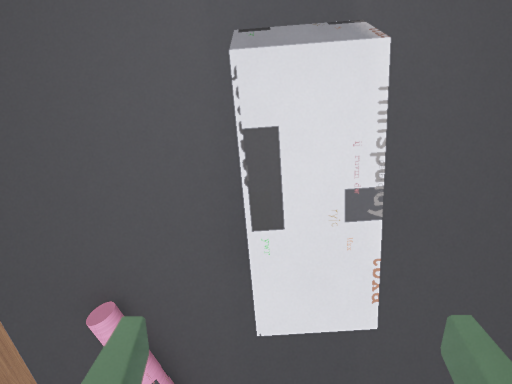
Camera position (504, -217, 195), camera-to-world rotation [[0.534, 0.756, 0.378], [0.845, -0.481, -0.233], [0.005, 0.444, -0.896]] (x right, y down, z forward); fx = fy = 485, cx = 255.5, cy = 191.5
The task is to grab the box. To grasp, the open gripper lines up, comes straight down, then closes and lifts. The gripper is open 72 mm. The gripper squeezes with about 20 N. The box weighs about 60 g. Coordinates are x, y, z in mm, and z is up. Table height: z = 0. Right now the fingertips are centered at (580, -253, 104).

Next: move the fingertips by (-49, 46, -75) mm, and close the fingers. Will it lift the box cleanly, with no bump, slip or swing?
No

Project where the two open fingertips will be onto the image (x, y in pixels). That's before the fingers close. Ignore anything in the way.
(213, 10) and (437, 10)

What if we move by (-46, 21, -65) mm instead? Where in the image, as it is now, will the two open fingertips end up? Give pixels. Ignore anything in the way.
(149, 69) and (376, 68)

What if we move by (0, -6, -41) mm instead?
(156, 251) and (380, 250)

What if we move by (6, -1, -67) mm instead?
(190, 219) and (384, 218)

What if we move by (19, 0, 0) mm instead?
(192, 381) and (472, 379)
